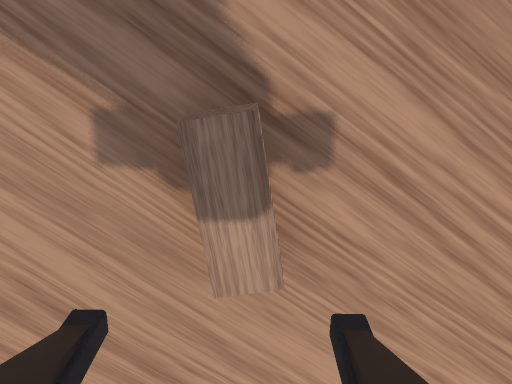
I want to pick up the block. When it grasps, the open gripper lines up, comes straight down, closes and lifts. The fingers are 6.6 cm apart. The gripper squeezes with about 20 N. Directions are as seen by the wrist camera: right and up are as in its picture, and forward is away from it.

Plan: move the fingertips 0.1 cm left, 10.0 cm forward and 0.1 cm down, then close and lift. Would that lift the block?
Yes

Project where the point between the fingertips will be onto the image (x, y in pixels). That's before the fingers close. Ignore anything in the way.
(234, 266)
